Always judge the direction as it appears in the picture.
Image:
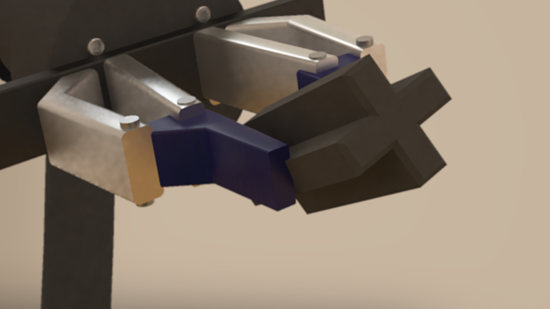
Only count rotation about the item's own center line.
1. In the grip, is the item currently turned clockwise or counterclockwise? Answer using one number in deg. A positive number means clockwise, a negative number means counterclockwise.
-16
